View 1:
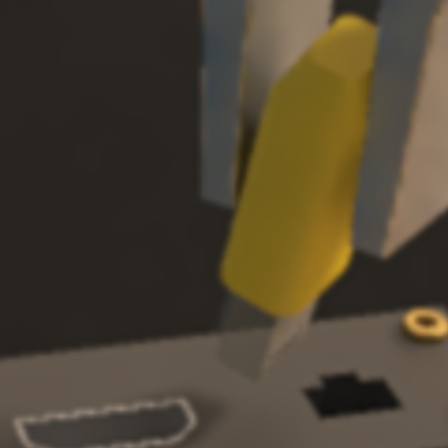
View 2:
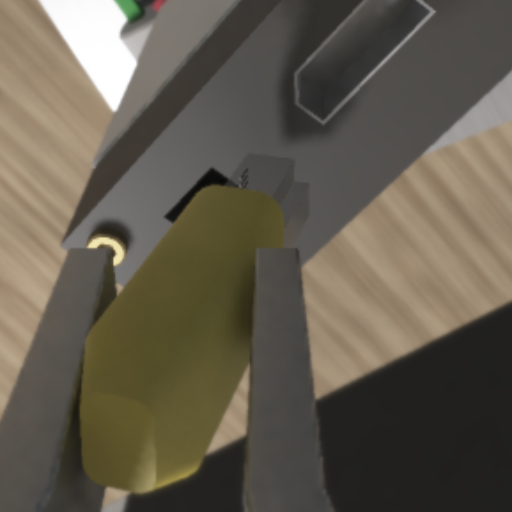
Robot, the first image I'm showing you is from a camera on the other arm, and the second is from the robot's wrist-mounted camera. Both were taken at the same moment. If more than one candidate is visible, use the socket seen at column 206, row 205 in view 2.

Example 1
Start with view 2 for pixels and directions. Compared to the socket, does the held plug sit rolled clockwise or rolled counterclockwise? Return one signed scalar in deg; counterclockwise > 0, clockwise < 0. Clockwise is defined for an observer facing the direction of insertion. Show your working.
Across its leading end, its midline runs from (240, 189) to (301, 198)
Matched to the socket, that would run from (247, 172) to (294, 215)
So it's rolled about 39° counterclockwise
=> +39
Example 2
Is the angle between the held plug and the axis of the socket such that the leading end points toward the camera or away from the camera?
away
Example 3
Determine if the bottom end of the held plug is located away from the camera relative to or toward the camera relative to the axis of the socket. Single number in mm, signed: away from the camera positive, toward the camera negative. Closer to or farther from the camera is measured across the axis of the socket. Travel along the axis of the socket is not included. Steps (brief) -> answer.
View 2: leading end at (271, 193), socket at (206, 205)
View 1: leading end at (260, 347), socket at (352, 398)
Let g be the gap along the axis, d the offset away from view 2's camera, and s the offset to the right in view 2
s ≈ 8.9 mm
In view 2 it looks -3.5 mm out along the axis: 0.6 g + 0.8 d - 0.04 s = -3.5
In view 1 it looks 4.6 mm out along the axis: 0.82 g + 0.49 d + 0.31 s = 4.6
Solving: g = 8.3 mm, d = -10.2 mm
=> -10.2
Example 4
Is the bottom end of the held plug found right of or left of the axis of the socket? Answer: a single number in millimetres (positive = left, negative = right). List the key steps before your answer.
Leading end at (271, 193), socket at (206, 205)
Gap along the axis ≈ 8.3 mm
Pushed straight in, it lands at (275, 160)
Its miss has a component of 59.9 px right
Scale that way ≈ 6.74 px/mm
Offset = 59.9 / 6.74 = 8.9 mm
=> -8.9
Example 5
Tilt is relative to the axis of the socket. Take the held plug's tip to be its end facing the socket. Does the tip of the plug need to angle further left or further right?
Further left
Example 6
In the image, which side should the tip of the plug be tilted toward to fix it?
Left
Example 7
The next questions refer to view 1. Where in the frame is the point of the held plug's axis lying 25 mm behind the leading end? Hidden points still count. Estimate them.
(300, 212)
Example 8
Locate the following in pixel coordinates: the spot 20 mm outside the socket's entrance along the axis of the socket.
(374, 273)
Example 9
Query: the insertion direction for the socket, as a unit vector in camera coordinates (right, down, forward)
[-0.02, 0.79, 0.61]
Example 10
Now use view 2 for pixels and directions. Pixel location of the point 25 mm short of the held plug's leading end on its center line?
(212, 289)
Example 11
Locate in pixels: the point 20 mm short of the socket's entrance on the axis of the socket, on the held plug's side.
(185, 295)
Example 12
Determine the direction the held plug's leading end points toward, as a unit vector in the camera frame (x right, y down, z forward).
[0.25, -0.28, 0.93]
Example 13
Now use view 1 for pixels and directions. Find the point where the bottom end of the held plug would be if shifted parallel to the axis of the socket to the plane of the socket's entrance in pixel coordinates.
(252, 397)
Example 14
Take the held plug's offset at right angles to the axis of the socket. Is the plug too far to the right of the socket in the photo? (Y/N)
N
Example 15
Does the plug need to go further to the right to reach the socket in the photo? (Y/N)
Y
